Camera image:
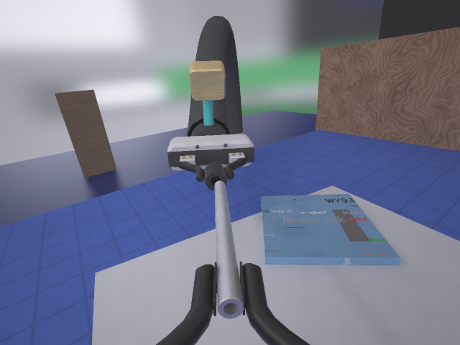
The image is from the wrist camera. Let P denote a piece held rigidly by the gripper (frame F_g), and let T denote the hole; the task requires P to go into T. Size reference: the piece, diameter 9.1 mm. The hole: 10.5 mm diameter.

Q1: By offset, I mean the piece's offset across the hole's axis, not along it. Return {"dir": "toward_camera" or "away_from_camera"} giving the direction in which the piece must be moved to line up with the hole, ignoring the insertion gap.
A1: {"dir": "away_from_camera"}
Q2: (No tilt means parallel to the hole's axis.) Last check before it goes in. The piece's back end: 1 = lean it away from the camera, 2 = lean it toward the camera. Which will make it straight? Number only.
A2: 1
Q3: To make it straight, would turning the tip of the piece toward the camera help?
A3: Yes
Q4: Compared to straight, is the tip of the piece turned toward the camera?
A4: No
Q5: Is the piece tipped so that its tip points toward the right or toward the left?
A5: Its tip points toward the right.
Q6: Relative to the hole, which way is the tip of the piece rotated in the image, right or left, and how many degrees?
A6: Right, 2.0 degrees
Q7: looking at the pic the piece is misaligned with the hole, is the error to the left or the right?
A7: to the right
